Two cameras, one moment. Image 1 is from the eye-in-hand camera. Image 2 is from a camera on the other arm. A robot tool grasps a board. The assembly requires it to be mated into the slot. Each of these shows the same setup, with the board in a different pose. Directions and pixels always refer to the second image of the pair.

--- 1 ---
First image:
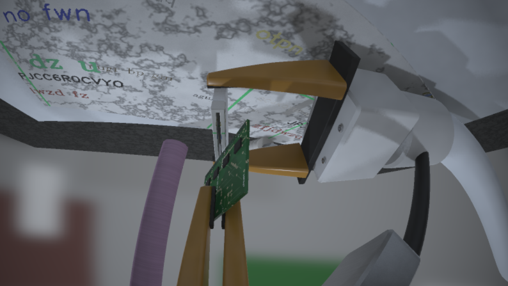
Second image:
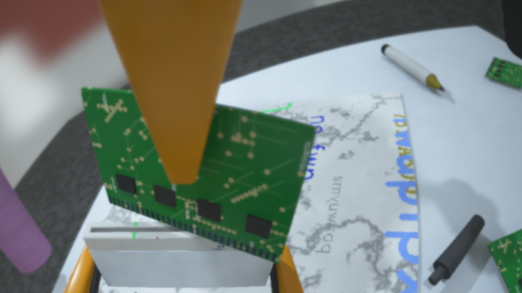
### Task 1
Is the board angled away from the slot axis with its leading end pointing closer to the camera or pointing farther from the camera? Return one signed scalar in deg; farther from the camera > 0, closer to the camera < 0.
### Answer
-2
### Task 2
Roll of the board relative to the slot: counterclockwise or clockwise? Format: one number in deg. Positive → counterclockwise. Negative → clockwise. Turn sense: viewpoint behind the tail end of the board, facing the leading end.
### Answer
-26
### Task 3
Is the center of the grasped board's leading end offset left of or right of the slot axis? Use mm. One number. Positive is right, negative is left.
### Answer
1.8
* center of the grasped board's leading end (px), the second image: (185, 229)
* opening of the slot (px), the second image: (180, 228)
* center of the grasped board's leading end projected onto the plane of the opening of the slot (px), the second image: (186, 234)

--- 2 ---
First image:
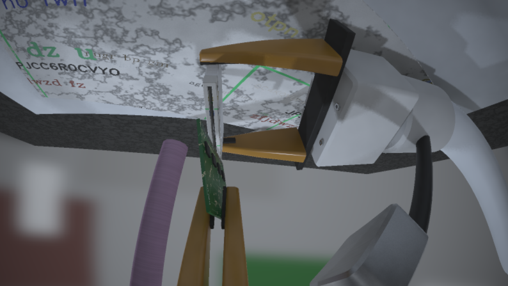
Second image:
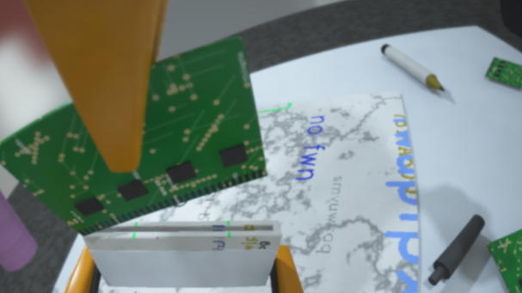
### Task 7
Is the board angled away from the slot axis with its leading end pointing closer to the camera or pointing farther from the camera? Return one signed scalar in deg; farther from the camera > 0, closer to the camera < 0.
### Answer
8
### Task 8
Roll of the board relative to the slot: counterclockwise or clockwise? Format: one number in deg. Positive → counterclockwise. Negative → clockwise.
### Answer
9
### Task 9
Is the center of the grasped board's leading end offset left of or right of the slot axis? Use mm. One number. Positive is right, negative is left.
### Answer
-2.8
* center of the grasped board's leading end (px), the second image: (168, 205)
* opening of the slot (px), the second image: (180, 228)
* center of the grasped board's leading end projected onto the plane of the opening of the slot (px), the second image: (171, 229)

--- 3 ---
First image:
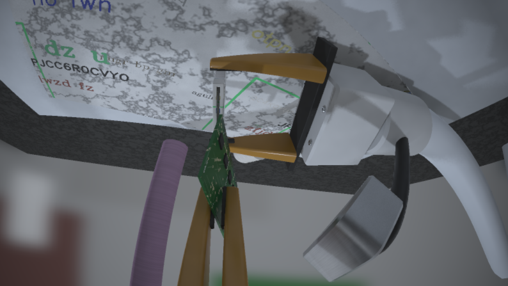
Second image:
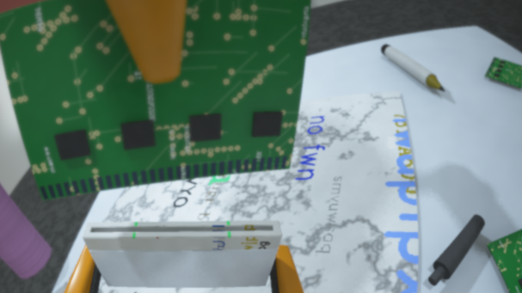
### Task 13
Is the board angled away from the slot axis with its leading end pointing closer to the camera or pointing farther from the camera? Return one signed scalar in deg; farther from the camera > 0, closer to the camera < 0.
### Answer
-8
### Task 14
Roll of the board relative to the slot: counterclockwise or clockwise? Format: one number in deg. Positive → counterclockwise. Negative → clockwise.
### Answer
11
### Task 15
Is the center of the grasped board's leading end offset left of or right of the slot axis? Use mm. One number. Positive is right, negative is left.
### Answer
-1.8
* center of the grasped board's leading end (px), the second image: (168, 180)
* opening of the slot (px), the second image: (180, 228)
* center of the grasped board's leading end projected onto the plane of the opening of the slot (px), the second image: (177, 252)
